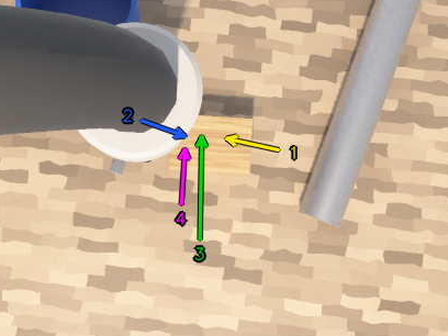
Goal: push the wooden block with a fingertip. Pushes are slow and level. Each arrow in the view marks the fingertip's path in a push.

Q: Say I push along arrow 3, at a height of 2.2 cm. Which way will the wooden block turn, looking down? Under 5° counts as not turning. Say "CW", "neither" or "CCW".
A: CW
